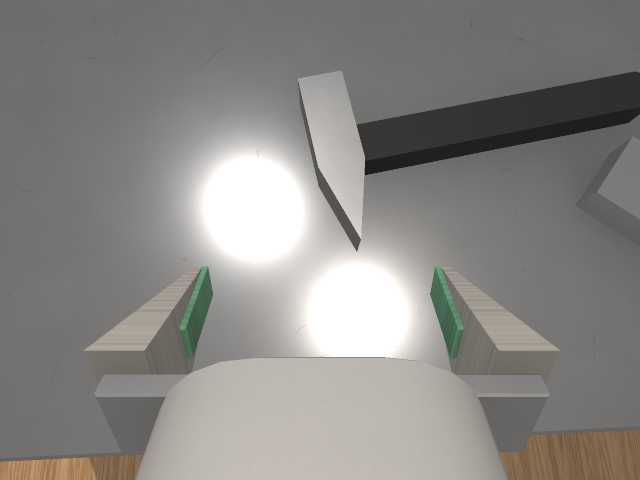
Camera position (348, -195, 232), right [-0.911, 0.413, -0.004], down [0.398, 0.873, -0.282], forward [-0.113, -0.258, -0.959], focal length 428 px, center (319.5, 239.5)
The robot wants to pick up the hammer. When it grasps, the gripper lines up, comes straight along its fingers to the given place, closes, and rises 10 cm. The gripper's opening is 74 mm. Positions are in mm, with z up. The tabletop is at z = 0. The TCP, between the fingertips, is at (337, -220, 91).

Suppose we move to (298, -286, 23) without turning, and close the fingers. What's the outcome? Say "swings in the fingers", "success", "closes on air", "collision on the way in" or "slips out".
success

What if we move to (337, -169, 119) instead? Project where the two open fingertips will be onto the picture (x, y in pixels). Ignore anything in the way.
(254, 446) and (563, 446)

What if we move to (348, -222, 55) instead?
(205, 303) and (384, 303)

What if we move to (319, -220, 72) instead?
(266, 270) and (460, 270)

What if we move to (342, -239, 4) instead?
(230, 282) and (367, 282)
